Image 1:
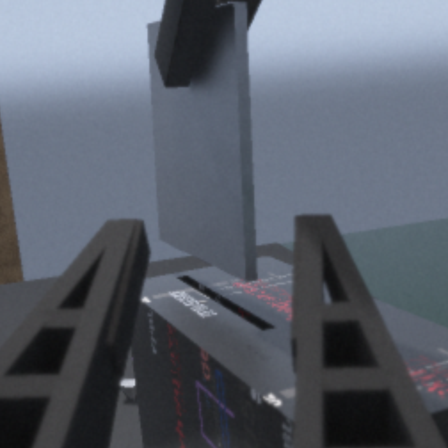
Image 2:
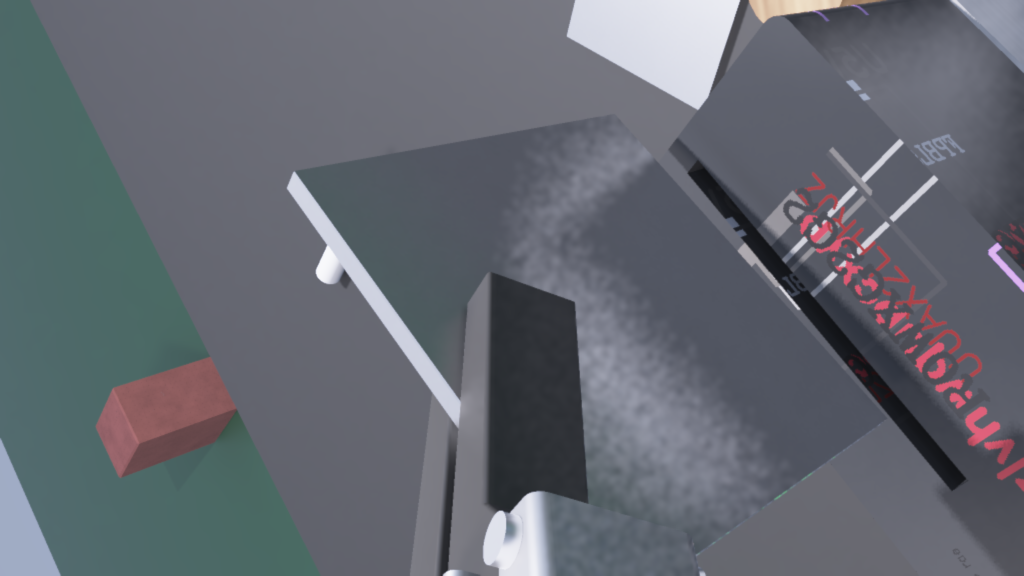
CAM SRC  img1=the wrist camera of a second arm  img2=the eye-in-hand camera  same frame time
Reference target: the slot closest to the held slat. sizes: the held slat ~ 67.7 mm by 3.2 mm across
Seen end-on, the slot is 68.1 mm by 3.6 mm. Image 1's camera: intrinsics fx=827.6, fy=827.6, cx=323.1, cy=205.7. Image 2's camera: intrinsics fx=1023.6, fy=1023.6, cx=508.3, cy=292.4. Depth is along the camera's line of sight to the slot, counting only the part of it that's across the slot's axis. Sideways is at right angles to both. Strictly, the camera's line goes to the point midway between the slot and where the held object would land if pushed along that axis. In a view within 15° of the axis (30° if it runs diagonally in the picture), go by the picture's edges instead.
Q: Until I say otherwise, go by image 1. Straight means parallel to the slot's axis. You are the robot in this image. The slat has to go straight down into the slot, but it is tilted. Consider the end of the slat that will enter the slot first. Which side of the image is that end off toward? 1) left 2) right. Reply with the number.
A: 1
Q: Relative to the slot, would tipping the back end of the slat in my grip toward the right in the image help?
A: No
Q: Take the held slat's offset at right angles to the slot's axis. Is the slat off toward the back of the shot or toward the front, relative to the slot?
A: Toward the back
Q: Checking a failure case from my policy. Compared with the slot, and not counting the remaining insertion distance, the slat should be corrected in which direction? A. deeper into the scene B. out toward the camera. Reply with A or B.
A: B
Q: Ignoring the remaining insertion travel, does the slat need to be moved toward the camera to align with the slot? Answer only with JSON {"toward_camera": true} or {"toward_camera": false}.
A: {"toward_camera": true}
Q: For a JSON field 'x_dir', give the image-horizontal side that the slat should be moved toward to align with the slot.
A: right
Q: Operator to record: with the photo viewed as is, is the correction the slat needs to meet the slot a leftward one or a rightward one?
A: Rightward
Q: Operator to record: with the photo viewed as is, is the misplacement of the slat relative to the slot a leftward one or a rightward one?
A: Leftward
